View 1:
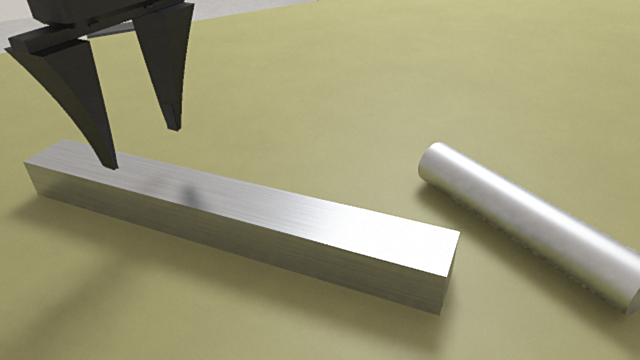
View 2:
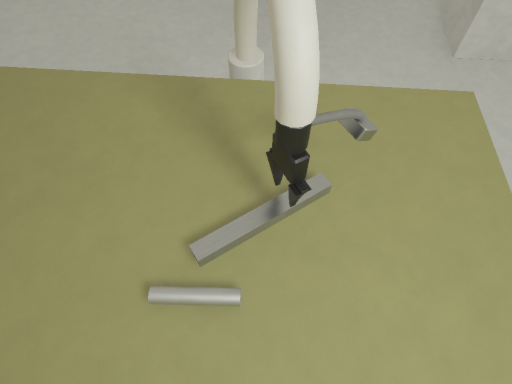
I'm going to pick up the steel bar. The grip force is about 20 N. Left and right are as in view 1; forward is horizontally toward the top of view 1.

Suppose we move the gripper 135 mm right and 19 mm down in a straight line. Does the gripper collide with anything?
No
